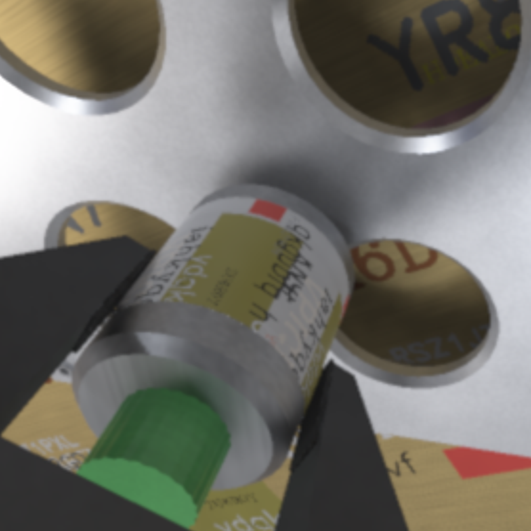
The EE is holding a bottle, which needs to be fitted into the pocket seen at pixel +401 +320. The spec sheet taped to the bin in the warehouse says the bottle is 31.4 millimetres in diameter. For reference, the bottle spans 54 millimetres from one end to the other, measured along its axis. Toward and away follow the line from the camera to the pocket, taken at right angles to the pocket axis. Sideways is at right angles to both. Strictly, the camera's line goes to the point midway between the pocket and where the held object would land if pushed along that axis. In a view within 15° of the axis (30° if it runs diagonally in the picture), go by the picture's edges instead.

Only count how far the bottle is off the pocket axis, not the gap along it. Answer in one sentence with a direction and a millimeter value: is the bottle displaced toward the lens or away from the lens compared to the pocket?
It is displaced 4 mm toward the lens.
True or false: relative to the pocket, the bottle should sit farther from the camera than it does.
True
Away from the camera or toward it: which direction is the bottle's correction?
Away from the camera.
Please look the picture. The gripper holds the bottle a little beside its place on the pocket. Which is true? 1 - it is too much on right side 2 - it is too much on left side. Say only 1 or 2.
2
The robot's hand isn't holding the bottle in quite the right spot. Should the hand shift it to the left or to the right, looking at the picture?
It should shift it to the right.
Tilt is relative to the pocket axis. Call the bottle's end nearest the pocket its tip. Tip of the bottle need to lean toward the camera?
Yes
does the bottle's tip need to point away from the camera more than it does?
no
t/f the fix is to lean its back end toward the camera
false
